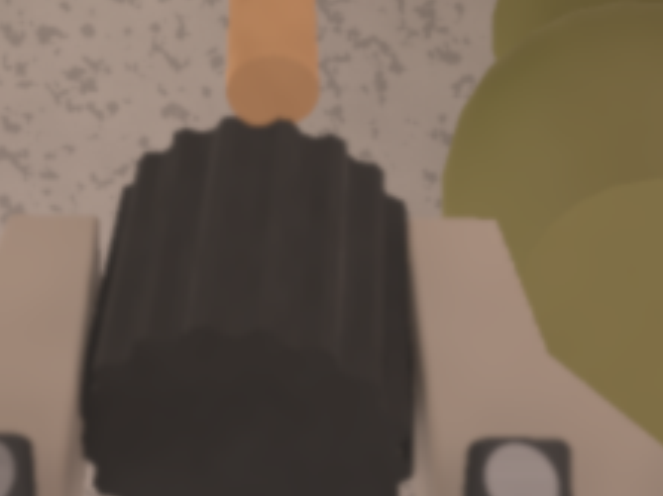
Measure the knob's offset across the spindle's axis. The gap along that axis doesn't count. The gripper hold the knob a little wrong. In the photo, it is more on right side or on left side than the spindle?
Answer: Left side
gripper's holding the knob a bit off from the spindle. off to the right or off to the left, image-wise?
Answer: to the left
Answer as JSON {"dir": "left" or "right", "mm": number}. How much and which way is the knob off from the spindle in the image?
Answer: {"dir": "left", "mm": 1}
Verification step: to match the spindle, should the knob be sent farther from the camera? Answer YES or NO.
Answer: NO
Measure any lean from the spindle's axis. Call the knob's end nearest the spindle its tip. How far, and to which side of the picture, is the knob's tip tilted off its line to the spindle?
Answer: 5° to the right
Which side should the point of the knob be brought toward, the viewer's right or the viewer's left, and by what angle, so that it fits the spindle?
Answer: The viewer's left, 5°
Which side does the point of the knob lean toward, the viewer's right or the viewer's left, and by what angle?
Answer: The viewer's right, 5°
